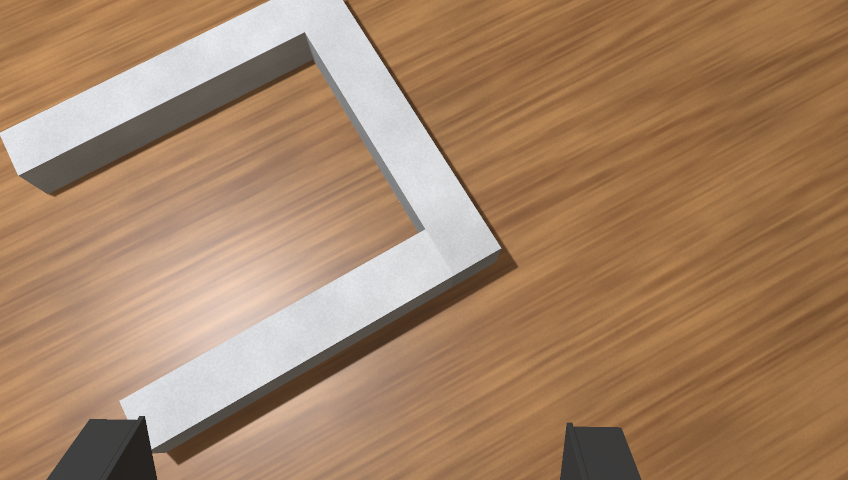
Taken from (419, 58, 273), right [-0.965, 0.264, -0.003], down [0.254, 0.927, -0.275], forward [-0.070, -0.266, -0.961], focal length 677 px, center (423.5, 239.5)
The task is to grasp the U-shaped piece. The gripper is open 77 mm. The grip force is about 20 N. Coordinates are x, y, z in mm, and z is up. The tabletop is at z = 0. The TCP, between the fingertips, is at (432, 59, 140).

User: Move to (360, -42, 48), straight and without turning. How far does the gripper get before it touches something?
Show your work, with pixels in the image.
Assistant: Path of the gripper's tip: (357, 457) to (509, 112)
Height above the table: 140 mm to 48 mm
Nothing is in the way.
Answer: All the way
